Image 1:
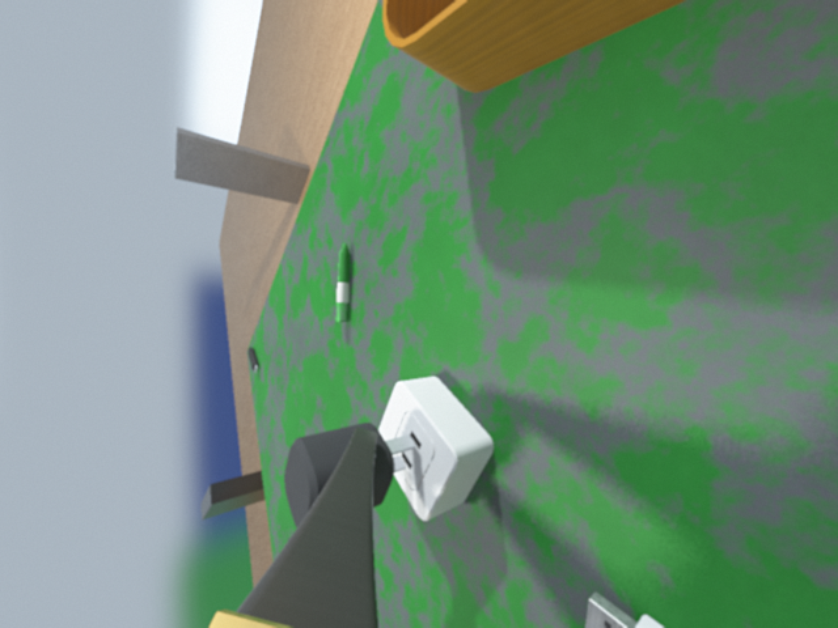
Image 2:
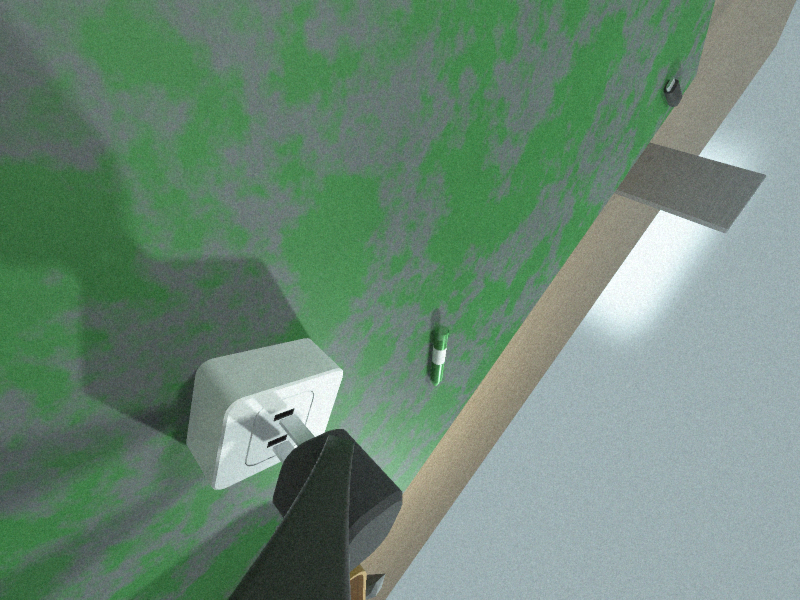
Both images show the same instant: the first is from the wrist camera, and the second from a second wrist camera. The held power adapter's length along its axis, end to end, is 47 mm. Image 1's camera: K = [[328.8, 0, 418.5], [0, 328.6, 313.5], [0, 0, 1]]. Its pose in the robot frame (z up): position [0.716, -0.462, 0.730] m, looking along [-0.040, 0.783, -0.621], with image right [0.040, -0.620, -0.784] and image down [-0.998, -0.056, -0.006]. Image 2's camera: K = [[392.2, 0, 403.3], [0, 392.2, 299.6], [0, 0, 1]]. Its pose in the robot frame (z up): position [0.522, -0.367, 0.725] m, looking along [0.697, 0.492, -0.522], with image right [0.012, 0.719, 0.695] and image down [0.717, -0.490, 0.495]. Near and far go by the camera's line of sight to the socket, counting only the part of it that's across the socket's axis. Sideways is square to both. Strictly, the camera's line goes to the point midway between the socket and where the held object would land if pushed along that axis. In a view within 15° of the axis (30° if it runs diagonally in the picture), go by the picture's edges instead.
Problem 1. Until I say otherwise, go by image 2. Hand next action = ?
It's lined up and straight, so push it straight in.
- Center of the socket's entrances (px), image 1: (410, 450)
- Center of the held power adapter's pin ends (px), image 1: (407, 451)
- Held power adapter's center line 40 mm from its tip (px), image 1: (316, 480)
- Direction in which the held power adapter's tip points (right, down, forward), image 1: [0.78, 0.00, 0.62]
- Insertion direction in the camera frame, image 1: [0.78, 0.01, 0.62]
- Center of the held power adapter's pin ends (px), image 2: (283, 431)
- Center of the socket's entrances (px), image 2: (280, 428)
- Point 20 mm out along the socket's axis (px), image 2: (313, 468)
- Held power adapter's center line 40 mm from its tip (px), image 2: (354, 520)
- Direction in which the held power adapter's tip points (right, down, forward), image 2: [-0.70, -0.49, 0.52]
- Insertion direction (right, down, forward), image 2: [-0.69, -0.50, 0.52]
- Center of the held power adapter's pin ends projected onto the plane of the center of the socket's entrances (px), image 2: (280, 428)
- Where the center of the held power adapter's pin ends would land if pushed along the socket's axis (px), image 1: (410, 450)
